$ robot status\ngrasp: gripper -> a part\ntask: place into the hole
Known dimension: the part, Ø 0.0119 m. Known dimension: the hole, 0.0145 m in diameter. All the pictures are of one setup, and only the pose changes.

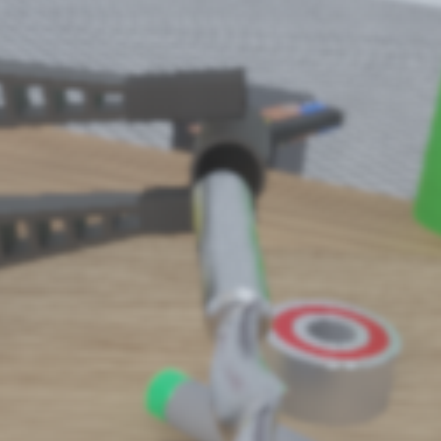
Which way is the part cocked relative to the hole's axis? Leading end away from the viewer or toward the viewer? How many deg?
4° toward
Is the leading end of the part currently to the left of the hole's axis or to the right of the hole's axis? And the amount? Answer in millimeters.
0.6 mm left
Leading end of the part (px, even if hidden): (221, 198)

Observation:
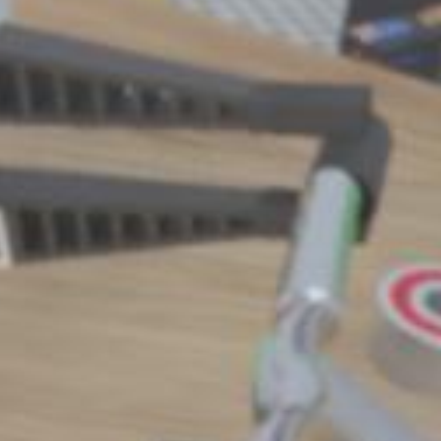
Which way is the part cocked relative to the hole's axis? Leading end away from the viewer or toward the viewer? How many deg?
4° away
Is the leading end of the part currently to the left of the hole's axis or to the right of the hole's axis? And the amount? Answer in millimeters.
2.2 mm left
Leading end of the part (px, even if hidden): (331, 195)

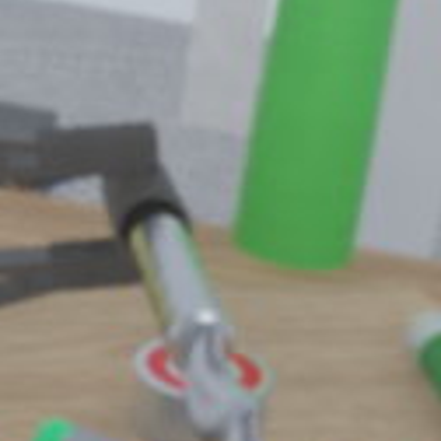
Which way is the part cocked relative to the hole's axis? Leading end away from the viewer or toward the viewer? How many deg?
0°
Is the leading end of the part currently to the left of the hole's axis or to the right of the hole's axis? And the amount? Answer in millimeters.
0.3 mm right
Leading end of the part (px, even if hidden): (159, 241)

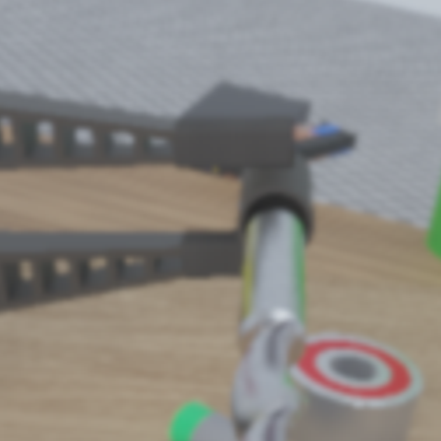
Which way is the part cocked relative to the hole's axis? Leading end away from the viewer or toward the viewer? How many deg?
0°
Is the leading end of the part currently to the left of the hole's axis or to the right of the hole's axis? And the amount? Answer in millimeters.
0.0 mm
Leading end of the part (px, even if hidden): (275, 236)

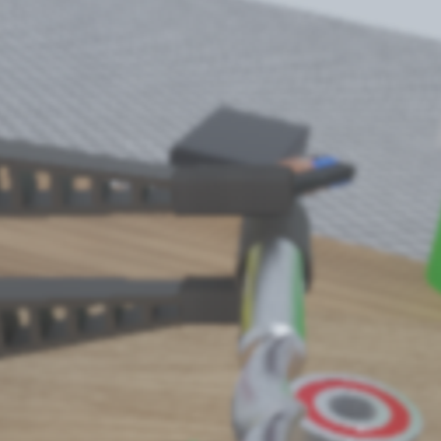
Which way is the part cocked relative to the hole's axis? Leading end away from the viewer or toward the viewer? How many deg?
3° away
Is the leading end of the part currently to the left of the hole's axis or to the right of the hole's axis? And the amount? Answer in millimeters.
0.1 mm right
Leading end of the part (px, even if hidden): (274, 264)

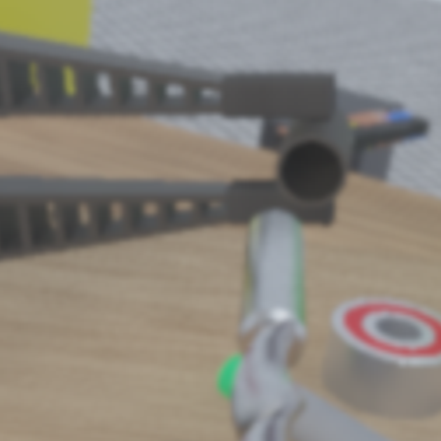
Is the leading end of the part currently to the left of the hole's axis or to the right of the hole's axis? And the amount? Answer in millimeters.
3.9 mm left
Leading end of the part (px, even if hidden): (275, 236)

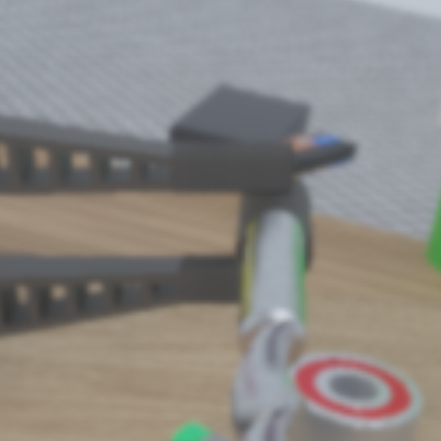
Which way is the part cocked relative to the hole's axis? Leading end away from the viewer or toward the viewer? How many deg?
0°
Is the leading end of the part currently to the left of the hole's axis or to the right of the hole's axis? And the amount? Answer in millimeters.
0.1 mm right
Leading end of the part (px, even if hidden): (275, 236)

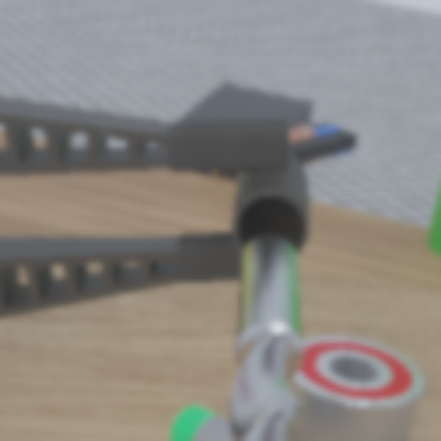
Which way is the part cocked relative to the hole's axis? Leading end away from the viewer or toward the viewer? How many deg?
3° away
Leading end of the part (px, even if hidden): (269, 260)
